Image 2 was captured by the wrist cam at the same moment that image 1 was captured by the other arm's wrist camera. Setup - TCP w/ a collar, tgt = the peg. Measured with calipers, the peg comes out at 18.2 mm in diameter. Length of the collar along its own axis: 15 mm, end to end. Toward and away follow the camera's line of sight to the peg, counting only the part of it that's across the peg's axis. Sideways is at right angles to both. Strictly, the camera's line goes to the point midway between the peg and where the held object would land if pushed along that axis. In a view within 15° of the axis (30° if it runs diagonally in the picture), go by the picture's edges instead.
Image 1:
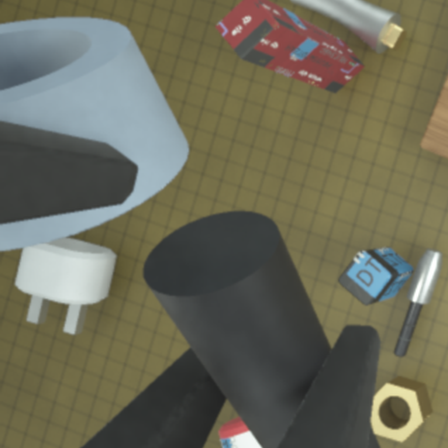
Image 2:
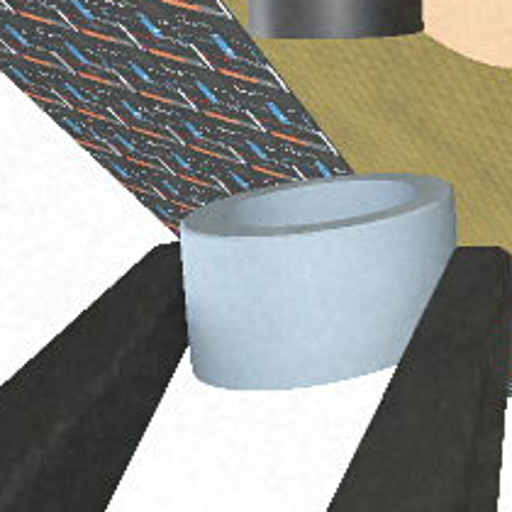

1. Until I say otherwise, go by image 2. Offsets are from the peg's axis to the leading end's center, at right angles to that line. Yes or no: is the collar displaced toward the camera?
Yes
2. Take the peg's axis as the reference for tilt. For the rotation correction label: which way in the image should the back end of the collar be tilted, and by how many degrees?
Left, 3°
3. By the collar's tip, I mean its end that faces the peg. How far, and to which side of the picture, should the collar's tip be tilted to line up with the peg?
3° to the right
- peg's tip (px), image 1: (213,250)
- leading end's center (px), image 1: (67,180)
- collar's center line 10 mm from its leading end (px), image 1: (16,107)
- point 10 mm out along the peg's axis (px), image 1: (185,198)
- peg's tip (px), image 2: (339,31)
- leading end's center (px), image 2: (324,201)
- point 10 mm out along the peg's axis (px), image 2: (340,116)
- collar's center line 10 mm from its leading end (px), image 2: (330,290)
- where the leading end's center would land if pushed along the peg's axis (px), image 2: (321,40)
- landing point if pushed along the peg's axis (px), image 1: (137,279)
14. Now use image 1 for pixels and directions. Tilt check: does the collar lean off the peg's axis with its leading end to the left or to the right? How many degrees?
0°
